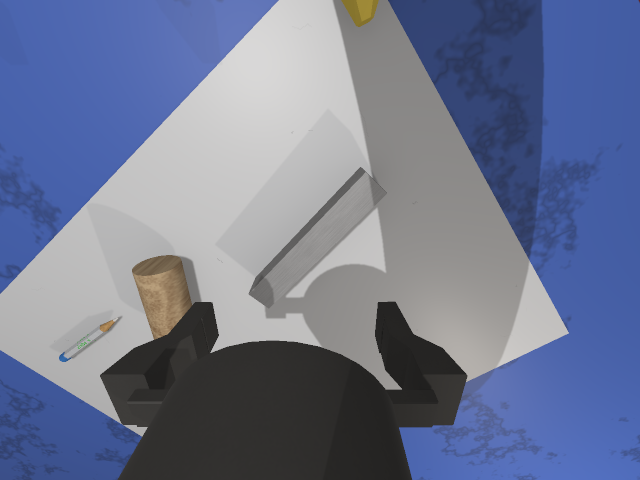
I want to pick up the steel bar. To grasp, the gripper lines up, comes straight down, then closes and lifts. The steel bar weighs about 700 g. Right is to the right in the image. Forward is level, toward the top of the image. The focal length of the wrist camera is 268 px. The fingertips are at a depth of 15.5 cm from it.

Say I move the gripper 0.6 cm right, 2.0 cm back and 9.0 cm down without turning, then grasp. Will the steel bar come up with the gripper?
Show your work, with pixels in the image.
Open fingertips: [261, 271] and [362, 271]
Their height above the table: 0.8 cm
Way in: a finger hits the steel bar at [257, 295].
Answer: No
